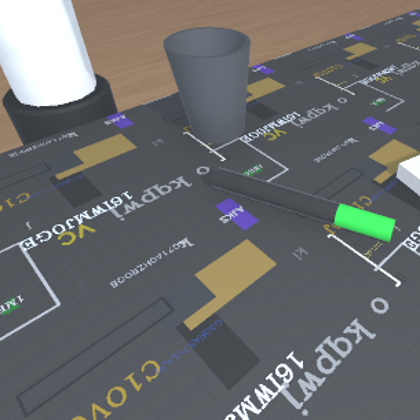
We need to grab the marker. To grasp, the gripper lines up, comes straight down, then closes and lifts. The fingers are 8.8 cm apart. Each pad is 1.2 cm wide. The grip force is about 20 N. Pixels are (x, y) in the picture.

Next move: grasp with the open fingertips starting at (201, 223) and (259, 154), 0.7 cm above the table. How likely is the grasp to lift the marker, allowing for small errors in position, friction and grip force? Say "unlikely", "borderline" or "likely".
likely
